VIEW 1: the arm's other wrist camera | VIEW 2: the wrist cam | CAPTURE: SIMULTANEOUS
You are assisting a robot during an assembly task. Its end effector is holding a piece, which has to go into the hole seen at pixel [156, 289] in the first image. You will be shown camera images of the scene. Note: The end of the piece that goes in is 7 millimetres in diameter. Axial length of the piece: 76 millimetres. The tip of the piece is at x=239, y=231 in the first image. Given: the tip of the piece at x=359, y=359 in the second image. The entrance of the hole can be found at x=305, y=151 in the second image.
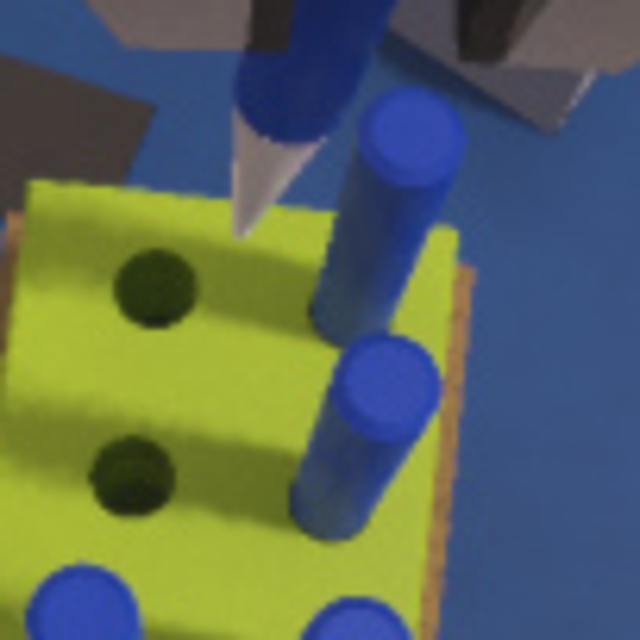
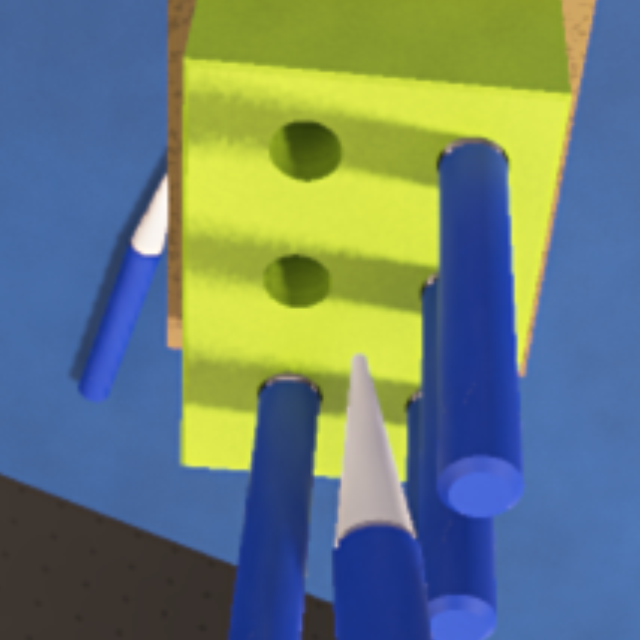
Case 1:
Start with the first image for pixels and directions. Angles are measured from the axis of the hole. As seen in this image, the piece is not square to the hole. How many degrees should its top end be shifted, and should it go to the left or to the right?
5 degrees, to the left

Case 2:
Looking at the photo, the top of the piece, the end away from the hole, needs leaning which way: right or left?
left

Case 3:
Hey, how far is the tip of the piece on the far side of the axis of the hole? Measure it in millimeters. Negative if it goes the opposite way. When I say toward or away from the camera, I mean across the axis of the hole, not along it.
-3.5

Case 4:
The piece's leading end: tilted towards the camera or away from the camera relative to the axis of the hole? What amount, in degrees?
towards, 3°

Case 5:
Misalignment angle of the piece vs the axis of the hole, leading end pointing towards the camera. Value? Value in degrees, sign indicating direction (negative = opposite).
3
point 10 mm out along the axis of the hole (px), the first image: x=154, y=259
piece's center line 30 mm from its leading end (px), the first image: x=297, y=76
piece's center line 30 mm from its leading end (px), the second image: x=378, y=582
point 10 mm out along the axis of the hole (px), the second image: x=299, y=205
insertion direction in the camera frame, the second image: [0.00, -0.66, 0.75]
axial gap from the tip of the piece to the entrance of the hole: 30.4 mm
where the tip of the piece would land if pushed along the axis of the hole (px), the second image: x=369, y=178
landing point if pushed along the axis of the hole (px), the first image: x=229, y=325
